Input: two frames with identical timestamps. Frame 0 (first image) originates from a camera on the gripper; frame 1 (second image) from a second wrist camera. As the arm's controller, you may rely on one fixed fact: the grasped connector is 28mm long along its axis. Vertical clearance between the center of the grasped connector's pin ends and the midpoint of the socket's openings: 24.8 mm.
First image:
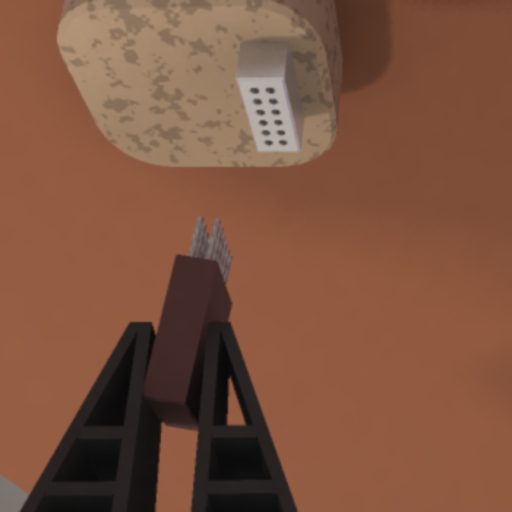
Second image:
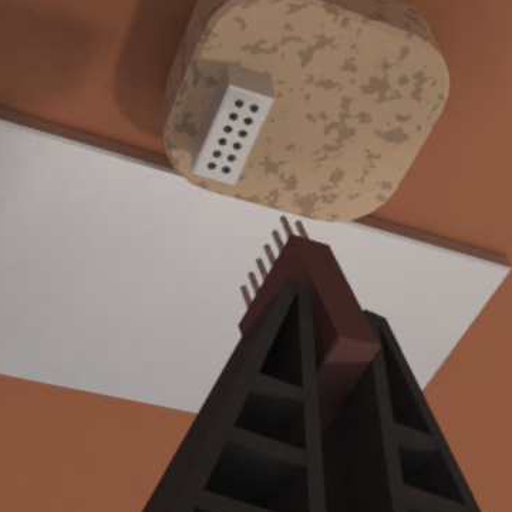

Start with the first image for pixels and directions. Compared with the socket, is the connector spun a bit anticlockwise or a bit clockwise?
clockwise

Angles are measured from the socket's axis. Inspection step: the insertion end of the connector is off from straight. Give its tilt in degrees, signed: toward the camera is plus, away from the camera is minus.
9°

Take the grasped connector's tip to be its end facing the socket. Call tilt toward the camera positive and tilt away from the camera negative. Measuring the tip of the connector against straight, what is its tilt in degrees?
+9°

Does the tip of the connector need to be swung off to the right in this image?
No.

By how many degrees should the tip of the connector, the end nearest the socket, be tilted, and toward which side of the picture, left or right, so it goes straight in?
5° to the left

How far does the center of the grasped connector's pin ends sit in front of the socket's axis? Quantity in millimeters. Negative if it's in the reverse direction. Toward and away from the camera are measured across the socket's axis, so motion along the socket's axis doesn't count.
0.7

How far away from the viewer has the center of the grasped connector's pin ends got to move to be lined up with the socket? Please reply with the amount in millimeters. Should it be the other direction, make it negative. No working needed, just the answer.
0.7

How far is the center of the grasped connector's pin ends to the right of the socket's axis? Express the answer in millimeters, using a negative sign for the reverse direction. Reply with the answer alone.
-5.9
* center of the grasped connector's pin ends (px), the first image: (215, 237)
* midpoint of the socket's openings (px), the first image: (269, 118)
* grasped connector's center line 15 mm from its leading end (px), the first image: (194, 329)
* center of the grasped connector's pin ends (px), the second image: (270, 255)
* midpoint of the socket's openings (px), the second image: (232, 138)
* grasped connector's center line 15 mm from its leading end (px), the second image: (298, 321)
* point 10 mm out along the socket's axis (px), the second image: (235, 174)
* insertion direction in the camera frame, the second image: [-0.12, -0.60, 0.79]
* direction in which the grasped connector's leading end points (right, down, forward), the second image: [-0.28, -0.53, 0.80]
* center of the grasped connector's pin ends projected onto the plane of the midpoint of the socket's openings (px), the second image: (258, 158)
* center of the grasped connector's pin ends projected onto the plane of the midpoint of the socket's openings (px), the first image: (234, 109)
